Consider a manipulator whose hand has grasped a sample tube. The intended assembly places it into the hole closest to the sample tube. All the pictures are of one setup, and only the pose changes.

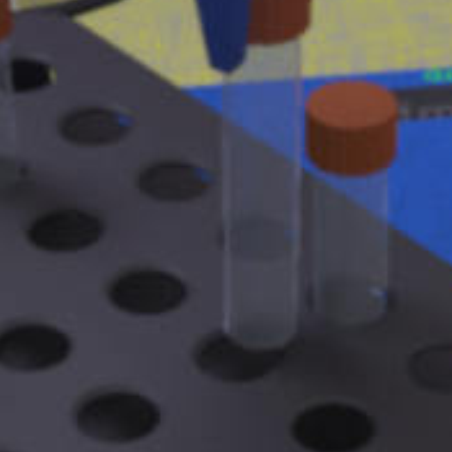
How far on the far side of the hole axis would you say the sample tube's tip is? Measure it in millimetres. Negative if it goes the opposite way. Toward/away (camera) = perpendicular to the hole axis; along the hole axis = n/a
7
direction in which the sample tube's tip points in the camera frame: [-0.02, 0.72, 0.70]

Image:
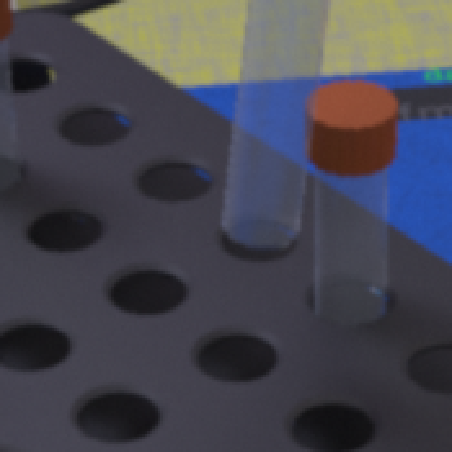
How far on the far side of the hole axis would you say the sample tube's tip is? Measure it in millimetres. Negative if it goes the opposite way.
-2
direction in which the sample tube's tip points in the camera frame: [-0.13, 0.78, 0.61]

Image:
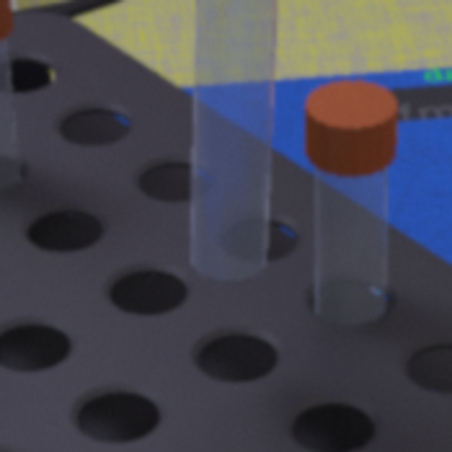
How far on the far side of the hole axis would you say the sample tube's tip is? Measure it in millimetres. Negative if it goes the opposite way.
-6
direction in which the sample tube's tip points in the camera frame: [-0.05, 0.77, 0.64]

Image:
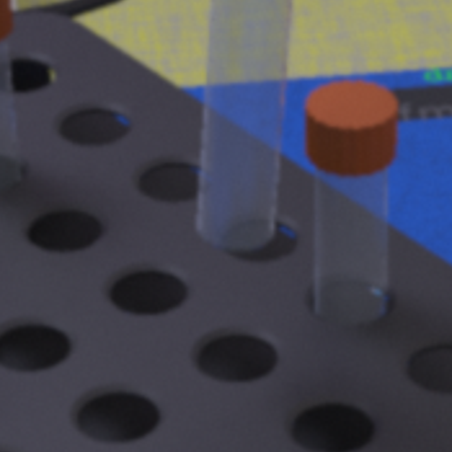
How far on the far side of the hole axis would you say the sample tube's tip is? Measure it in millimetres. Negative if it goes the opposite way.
-2
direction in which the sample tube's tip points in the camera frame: [-0.08, 0.77, 0.63]

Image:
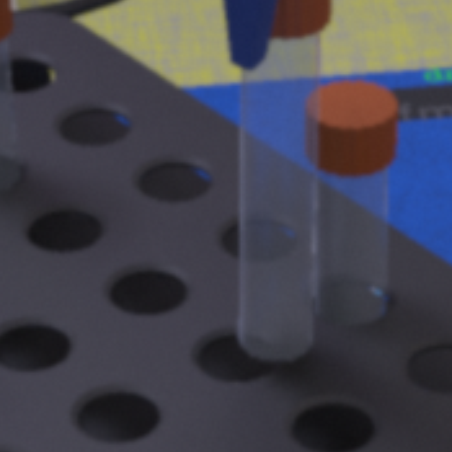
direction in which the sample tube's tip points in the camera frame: [-0.03, 0.76, 0.65]
